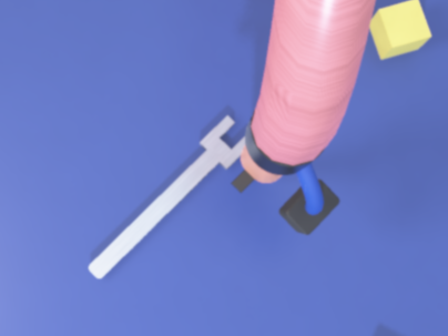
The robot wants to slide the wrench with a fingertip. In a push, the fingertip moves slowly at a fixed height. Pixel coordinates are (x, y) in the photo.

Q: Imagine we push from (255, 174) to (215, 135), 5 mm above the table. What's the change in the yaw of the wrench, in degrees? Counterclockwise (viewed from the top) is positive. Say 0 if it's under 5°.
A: 17
